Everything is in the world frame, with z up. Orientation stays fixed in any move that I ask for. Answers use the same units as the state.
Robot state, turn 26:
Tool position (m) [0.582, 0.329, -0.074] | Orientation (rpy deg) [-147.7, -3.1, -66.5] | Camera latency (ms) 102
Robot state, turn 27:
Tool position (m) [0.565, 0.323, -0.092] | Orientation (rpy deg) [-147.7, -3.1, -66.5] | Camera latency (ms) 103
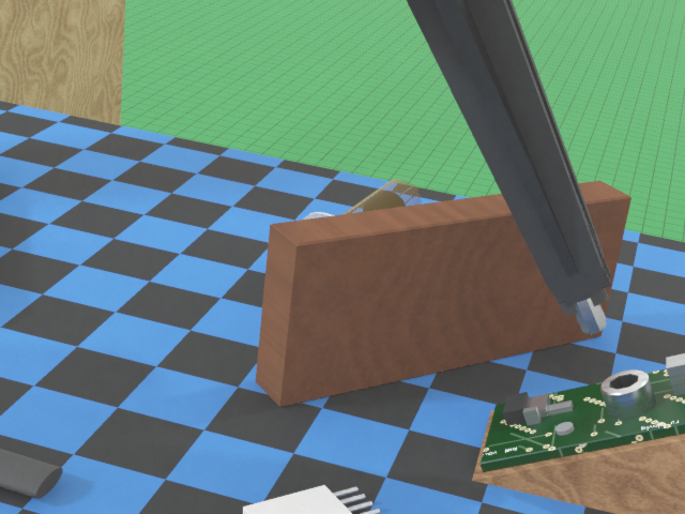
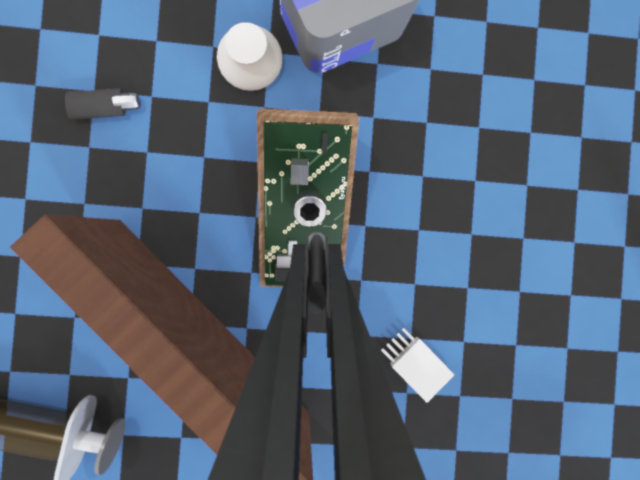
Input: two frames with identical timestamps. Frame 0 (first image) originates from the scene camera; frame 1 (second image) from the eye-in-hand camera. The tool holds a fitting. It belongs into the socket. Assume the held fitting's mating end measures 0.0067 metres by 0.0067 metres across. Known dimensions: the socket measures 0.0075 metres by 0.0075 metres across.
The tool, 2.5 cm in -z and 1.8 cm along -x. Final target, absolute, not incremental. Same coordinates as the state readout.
[0.547, 0.323, -0.117]
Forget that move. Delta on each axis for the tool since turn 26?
[-0.017, -0.006, -0.018]
